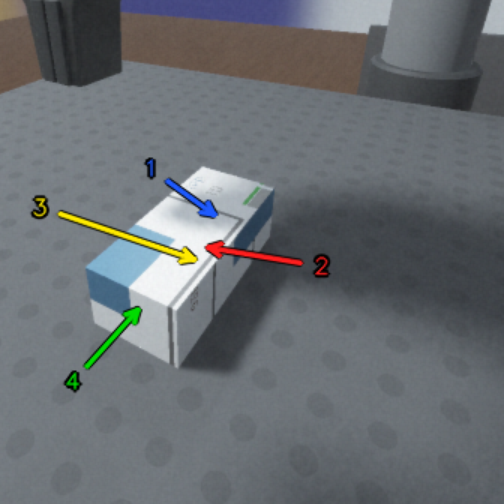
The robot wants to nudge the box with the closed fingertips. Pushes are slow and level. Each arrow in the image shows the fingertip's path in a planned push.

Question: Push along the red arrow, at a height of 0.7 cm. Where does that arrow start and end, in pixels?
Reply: From (300, 262) to (208, 247)

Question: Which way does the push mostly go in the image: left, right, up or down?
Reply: left

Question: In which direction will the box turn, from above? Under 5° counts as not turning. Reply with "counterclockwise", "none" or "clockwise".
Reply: counterclockwise
